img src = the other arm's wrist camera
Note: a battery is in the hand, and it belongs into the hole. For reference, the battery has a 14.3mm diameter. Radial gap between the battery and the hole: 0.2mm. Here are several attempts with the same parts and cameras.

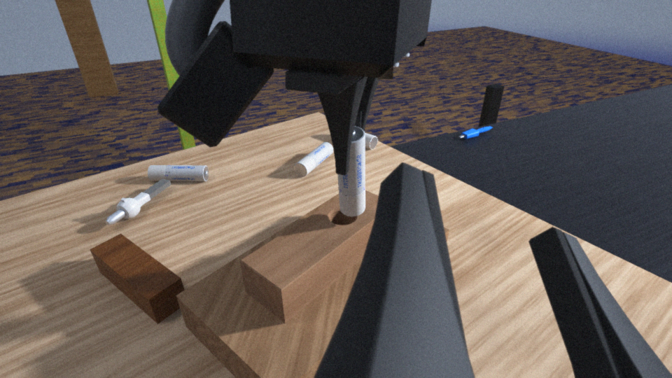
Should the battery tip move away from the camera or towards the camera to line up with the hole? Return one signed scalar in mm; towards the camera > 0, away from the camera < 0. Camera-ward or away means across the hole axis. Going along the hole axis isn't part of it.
-1.3

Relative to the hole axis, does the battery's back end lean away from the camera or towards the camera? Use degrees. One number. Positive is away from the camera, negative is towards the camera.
-11

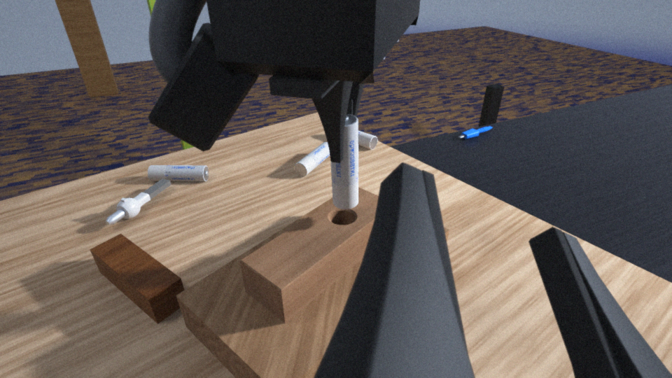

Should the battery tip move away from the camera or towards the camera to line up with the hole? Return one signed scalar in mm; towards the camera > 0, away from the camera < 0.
-1.0

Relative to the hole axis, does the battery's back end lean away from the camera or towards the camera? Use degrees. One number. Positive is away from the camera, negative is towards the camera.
-3

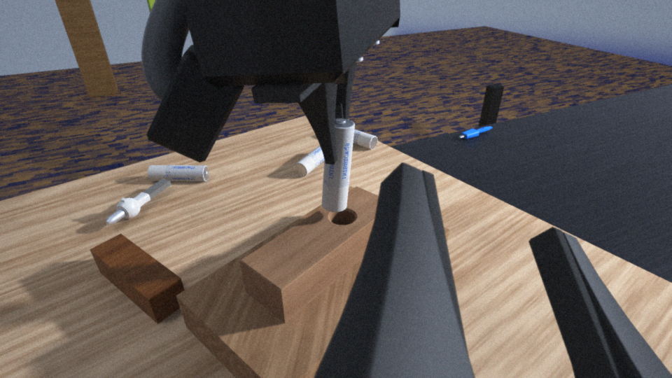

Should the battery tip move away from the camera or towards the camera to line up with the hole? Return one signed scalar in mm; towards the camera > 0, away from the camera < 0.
1.9

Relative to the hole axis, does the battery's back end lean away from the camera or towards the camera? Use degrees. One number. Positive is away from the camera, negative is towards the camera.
1

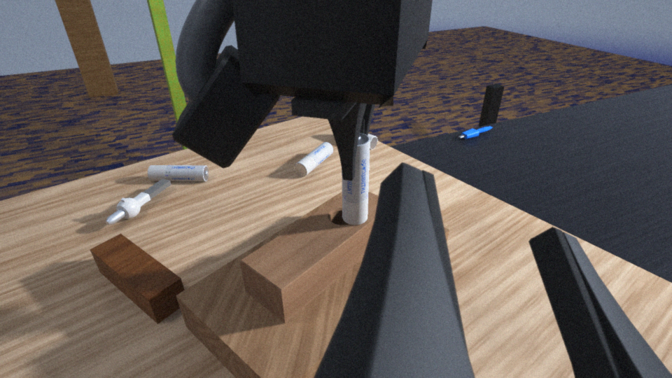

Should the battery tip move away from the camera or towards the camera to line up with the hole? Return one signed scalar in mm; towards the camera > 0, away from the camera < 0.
-1.6

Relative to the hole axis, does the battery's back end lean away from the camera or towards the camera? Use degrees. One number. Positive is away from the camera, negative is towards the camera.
-3

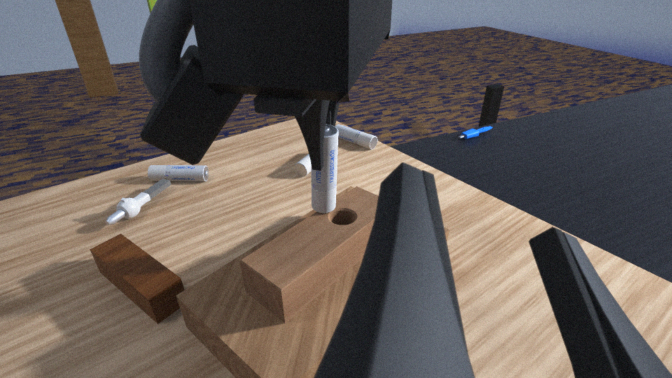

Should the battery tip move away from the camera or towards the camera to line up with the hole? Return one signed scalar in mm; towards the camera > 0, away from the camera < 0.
8.9

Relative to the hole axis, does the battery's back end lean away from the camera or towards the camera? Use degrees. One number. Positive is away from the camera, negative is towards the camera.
-4

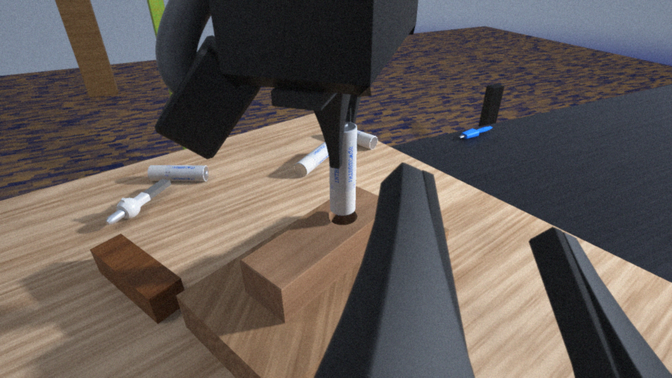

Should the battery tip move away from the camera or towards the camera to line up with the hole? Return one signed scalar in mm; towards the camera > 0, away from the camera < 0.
0.0

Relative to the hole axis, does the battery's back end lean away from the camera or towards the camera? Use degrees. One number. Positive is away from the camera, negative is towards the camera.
0

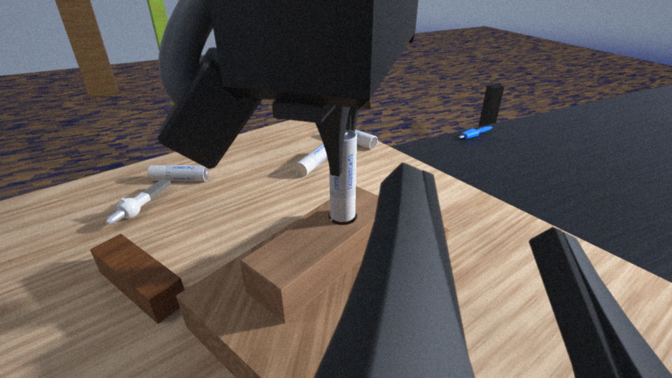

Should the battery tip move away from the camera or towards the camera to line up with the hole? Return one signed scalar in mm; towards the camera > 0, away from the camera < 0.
0.0

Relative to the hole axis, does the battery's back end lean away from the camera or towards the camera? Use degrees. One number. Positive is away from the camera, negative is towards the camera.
0

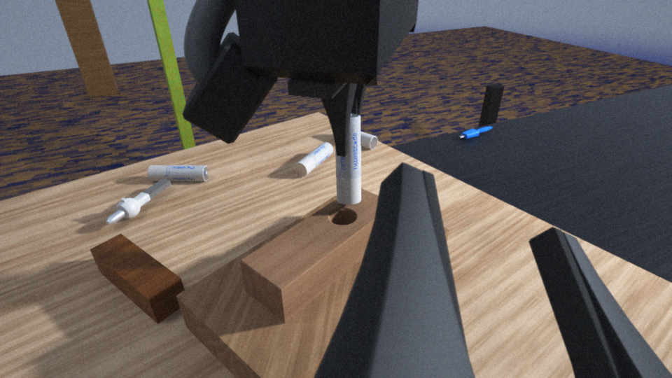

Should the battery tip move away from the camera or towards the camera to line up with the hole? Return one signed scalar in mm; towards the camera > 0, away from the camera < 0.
10.3

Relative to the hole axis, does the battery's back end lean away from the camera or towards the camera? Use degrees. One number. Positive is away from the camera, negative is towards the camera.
11
